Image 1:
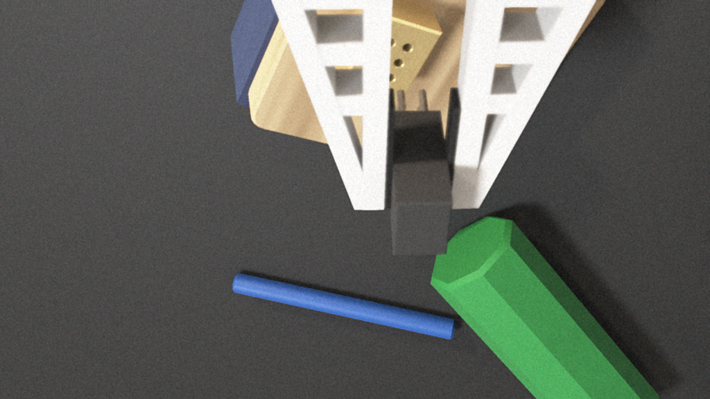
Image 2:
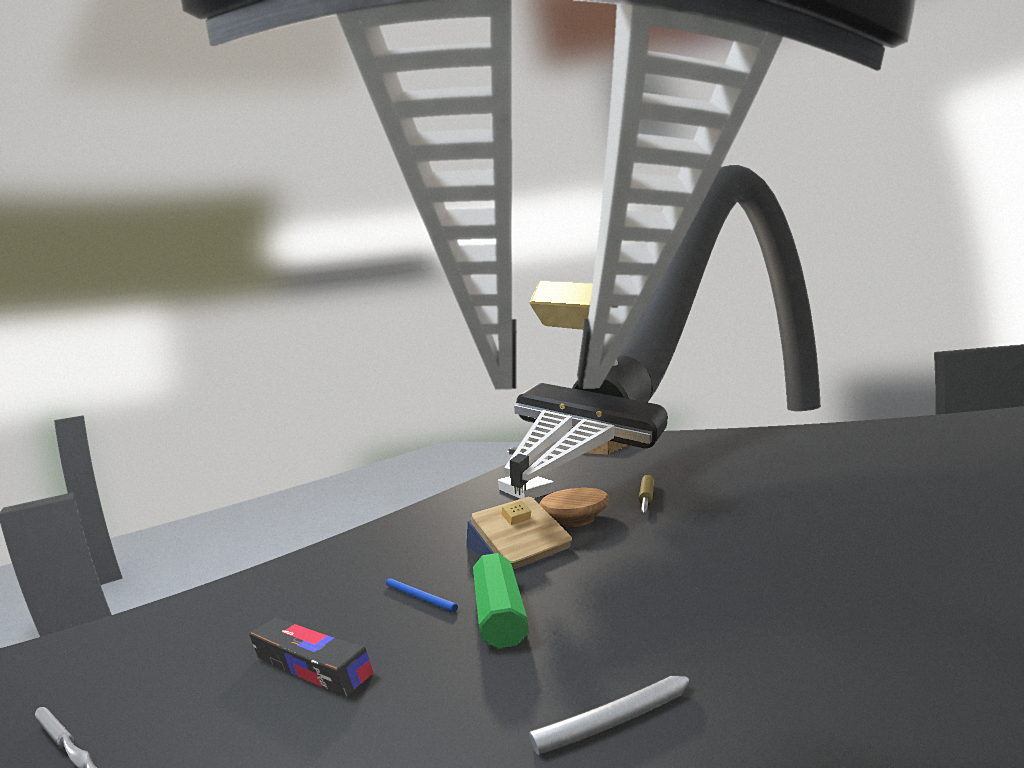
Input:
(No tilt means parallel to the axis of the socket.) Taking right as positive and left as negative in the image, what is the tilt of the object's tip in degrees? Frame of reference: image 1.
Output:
8°
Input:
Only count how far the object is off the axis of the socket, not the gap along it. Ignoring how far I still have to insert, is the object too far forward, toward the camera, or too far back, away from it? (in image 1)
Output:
It's too far forward.
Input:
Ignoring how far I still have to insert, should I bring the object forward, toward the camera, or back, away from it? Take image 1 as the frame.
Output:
I should bring it back.
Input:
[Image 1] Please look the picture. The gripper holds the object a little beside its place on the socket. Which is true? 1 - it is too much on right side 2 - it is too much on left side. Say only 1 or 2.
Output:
1
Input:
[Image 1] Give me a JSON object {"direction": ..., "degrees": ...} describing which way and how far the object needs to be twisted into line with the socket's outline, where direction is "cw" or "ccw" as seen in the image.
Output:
{"direction": "cw", "degrees": 25}
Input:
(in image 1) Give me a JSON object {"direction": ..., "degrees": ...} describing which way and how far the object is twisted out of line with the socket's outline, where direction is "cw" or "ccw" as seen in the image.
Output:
{"direction": "ccw", "degrees": 25}
